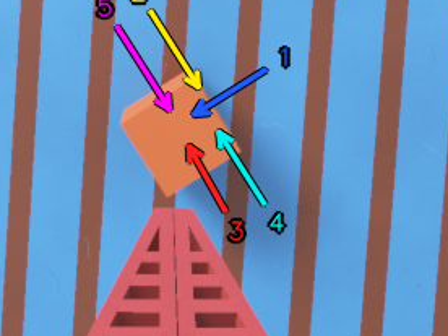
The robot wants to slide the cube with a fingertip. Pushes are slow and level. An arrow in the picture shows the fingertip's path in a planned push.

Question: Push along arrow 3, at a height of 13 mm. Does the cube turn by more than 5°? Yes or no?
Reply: No
